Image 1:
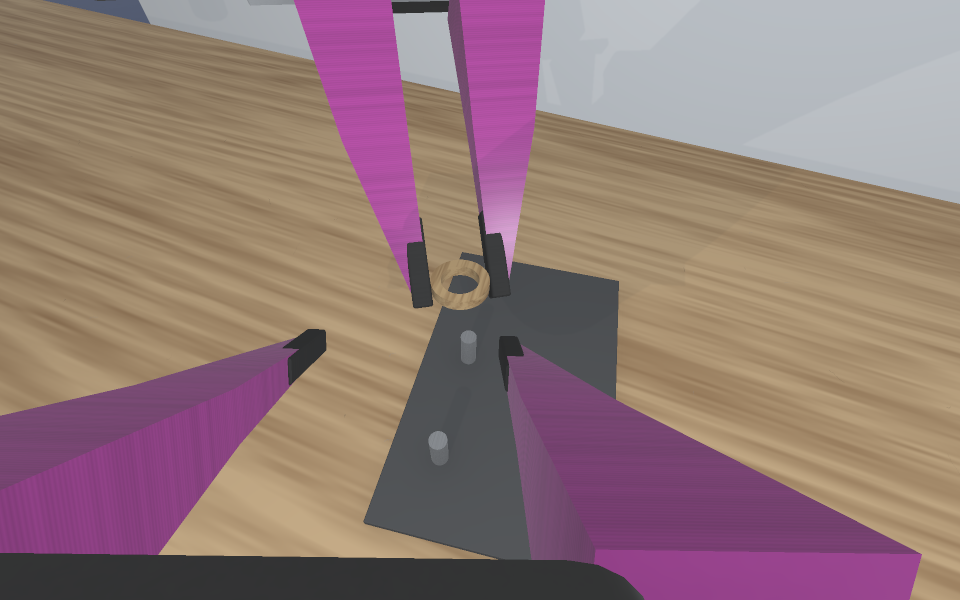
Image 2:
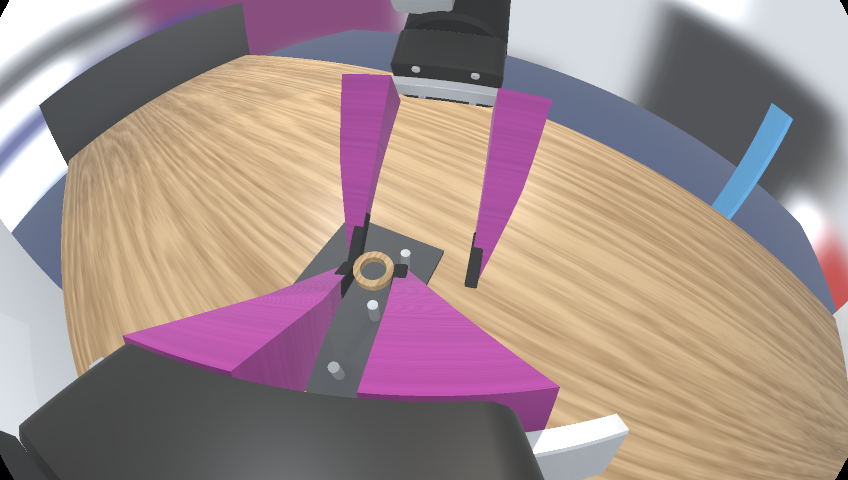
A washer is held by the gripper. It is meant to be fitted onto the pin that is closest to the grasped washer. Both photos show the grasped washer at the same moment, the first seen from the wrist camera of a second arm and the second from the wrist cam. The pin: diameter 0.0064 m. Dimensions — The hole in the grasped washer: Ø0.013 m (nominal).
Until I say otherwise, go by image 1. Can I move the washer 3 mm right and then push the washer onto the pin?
Not yet. Tilt the washer's rear end 3° toward the camera, pivoting on its lower end. Then make that move, and slide it straight on.
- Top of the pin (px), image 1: (468, 336)
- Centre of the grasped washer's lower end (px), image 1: (460, 288)
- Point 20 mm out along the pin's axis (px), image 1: (469, 306)
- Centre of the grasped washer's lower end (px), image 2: (374, 272)
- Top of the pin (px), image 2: (372, 304)
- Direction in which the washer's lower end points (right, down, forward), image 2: [-0.05, 0.62, 0.78]
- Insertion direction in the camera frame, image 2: [-0.06, 0.66, 0.75]
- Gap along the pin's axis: 32 mm
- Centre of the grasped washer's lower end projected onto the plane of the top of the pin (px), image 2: (378, 303)
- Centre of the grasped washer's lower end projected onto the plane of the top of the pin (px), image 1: (460, 340)
